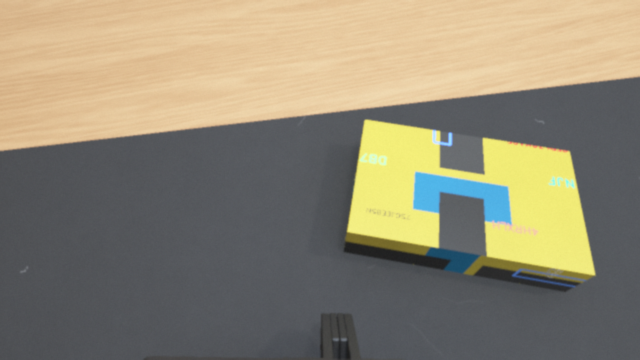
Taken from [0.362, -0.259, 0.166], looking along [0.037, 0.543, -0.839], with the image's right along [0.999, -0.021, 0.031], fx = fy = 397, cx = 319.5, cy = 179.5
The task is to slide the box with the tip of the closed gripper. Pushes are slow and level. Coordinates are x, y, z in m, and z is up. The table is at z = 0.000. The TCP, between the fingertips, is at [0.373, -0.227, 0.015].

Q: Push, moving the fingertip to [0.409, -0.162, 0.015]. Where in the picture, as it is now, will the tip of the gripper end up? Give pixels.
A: [408, 180]

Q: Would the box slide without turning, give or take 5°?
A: No
